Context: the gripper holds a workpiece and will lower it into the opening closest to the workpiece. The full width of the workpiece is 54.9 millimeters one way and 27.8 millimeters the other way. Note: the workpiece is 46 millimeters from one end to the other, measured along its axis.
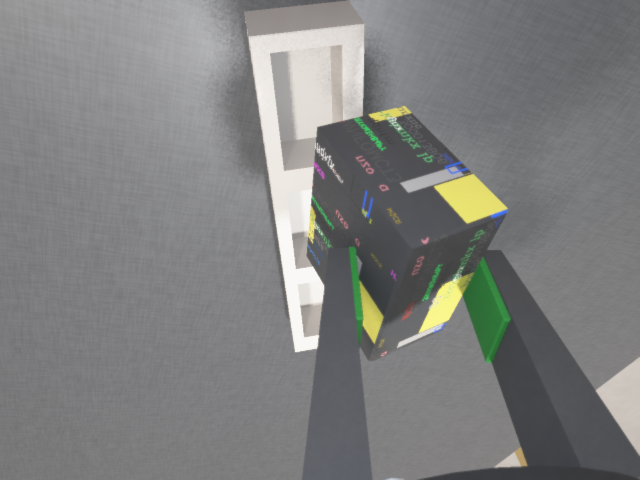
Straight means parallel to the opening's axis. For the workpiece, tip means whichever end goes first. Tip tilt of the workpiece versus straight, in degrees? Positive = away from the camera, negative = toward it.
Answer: -11.8°

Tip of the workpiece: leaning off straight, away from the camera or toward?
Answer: Toward

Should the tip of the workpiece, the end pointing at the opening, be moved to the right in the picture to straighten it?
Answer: Yes

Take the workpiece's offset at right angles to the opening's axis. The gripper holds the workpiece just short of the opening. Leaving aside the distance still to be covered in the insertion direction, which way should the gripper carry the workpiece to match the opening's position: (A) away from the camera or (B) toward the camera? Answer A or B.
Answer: A

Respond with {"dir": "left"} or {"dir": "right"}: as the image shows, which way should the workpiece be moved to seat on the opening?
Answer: {"dir": "left"}

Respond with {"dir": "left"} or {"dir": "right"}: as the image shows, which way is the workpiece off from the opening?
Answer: {"dir": "right"}

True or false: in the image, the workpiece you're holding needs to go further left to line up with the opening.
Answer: True

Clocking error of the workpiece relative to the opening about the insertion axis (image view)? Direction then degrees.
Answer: CW 4.7 deg

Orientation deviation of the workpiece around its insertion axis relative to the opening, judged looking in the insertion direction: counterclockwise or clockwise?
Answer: clockwise

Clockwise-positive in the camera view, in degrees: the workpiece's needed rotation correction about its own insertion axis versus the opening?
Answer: -4.7°
